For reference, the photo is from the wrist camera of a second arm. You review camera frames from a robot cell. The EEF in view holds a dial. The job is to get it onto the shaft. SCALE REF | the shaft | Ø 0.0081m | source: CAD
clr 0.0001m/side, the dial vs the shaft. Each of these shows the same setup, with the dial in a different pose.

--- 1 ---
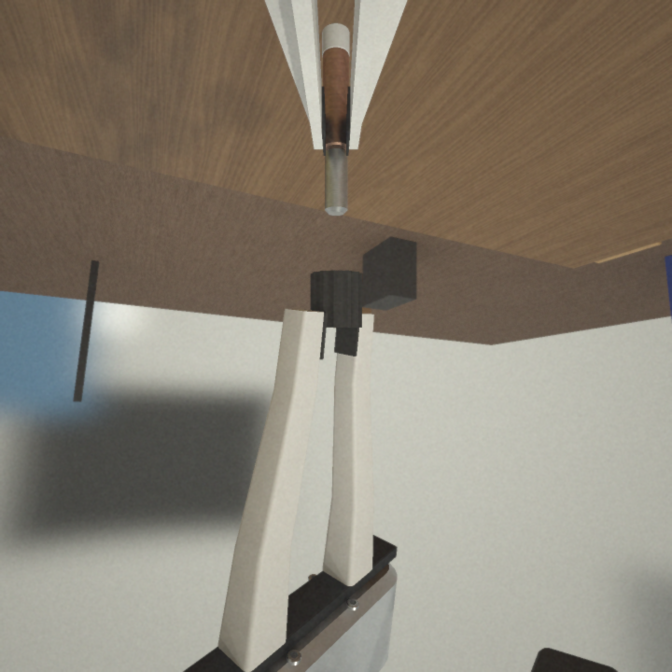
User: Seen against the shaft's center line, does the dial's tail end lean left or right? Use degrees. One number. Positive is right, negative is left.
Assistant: 0

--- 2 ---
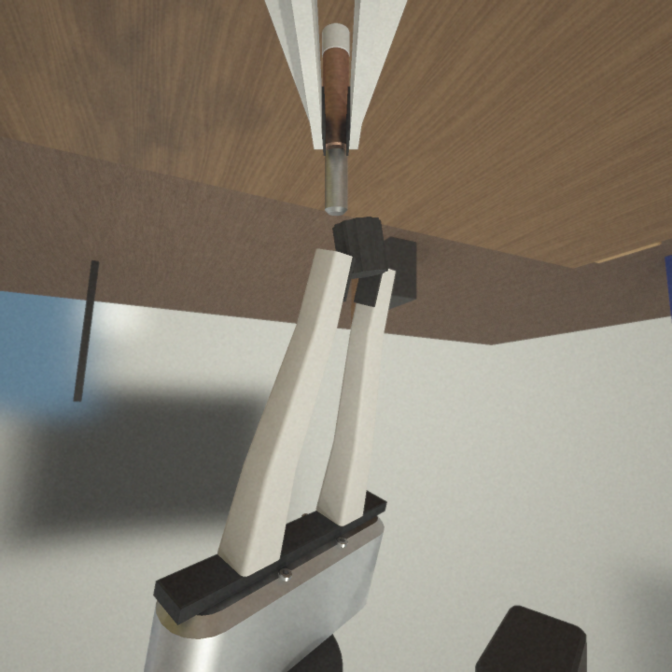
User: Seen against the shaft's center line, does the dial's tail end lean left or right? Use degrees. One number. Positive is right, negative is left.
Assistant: 9

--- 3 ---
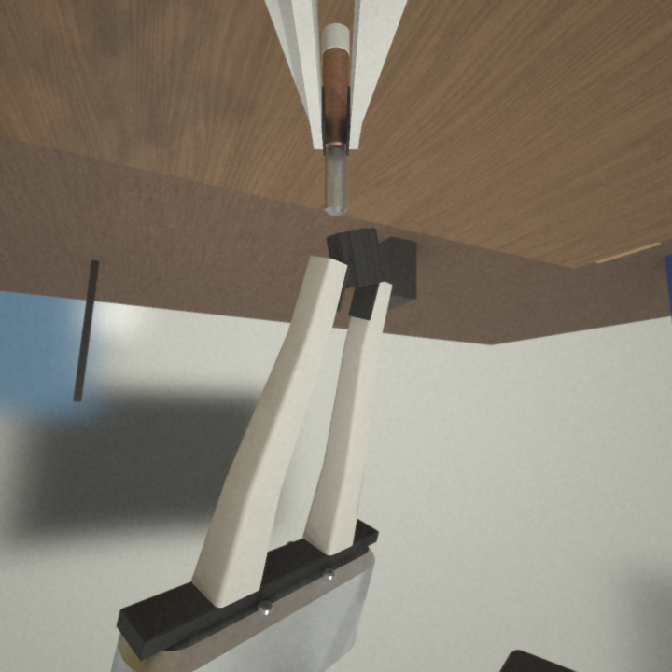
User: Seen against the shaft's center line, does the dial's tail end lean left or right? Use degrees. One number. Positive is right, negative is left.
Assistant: 10

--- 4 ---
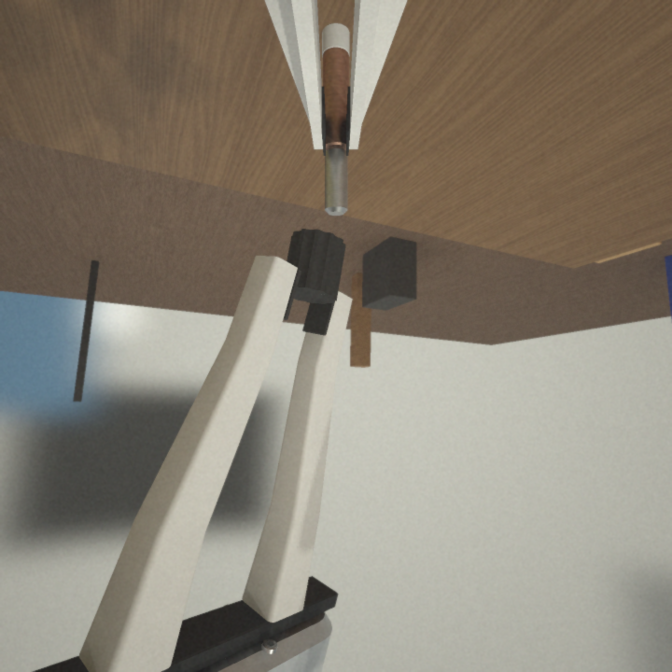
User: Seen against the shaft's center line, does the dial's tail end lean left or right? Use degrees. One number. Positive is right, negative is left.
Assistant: -10

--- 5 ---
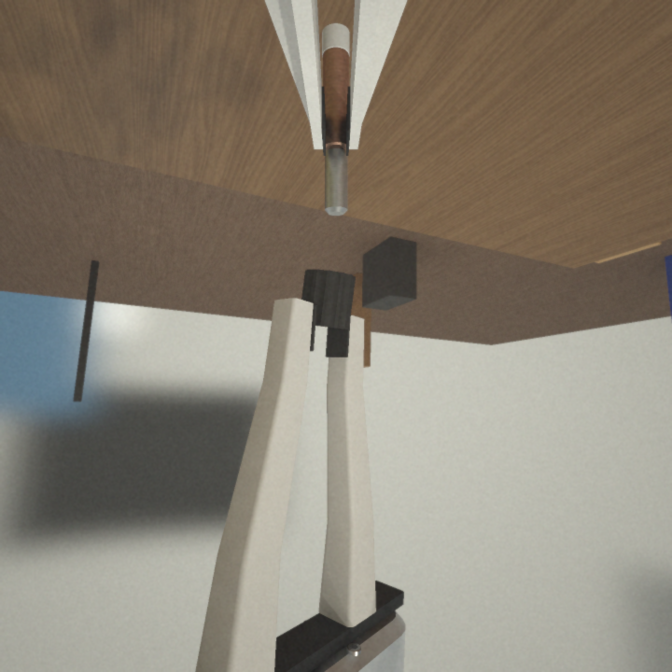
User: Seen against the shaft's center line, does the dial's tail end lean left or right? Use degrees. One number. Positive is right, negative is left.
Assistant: -7

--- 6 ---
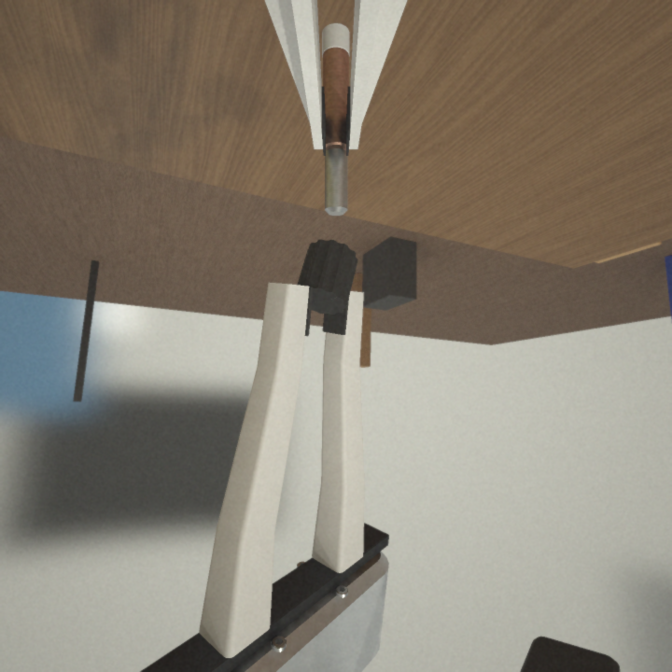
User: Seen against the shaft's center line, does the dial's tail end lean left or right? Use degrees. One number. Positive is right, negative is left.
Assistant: -13

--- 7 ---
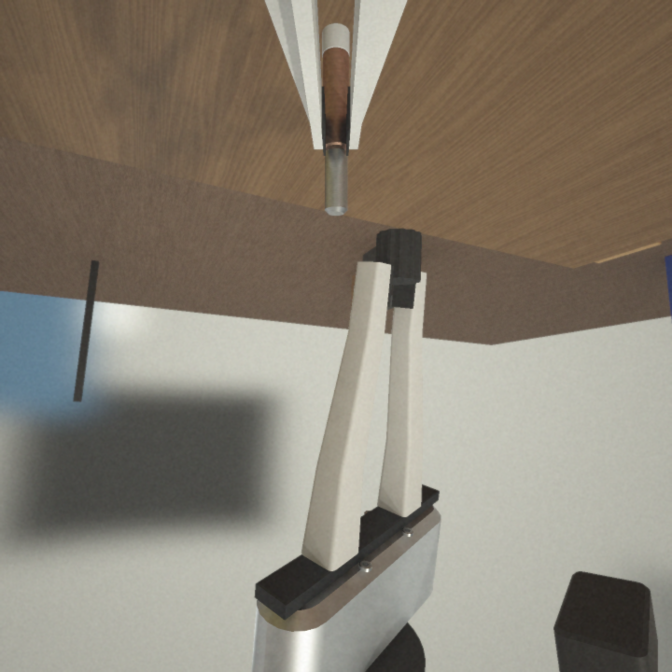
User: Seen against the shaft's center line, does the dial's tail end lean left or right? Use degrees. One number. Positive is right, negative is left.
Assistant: -2

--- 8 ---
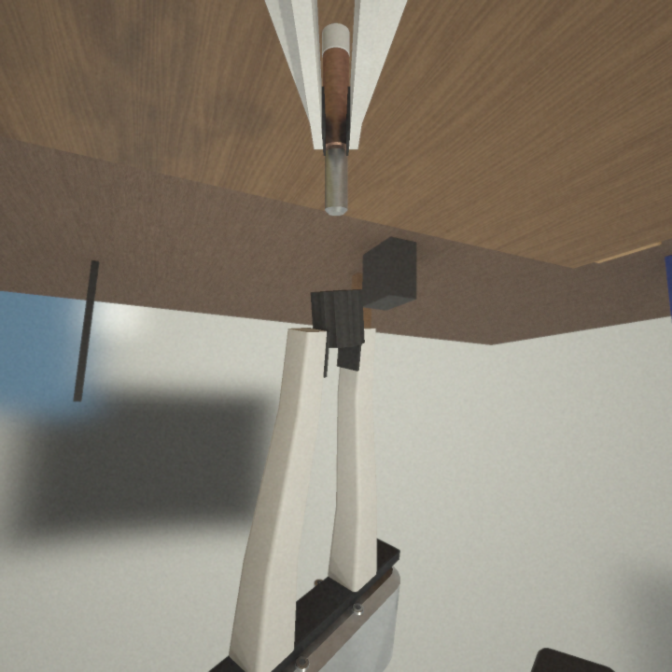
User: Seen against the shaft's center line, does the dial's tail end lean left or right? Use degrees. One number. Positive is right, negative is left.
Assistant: 3
